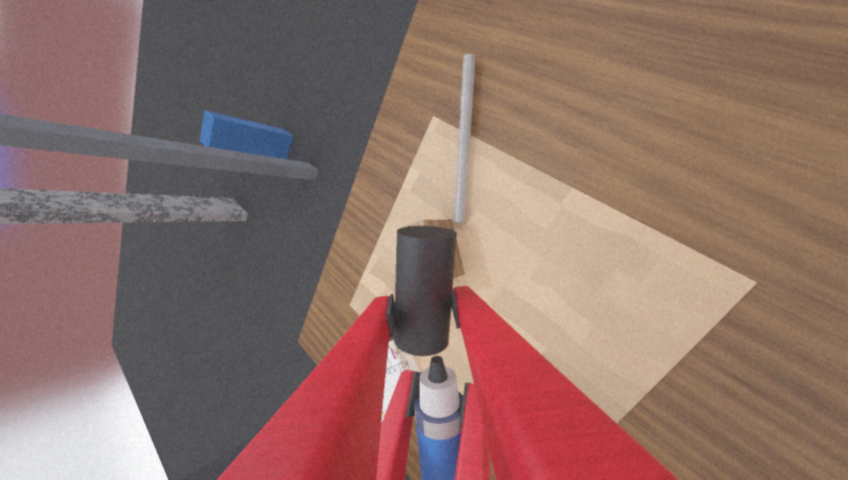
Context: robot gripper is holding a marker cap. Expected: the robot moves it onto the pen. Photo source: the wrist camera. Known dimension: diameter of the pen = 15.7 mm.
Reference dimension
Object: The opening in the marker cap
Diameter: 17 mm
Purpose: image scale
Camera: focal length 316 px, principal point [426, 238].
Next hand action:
Swing the marker cap's back end 7° left, pivoting on its leading end. Shift the marker cap 0.0051 m right and 0.0037 m away from the camera. Then push it straight on.
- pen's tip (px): [436, 359]
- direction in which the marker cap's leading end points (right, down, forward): [-0.05, 0.97, 0.24]
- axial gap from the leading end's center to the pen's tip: 0.0108 m
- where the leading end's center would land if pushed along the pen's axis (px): [423, 366]
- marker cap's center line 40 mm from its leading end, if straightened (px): [412, 232]
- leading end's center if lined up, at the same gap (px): [434, 333]
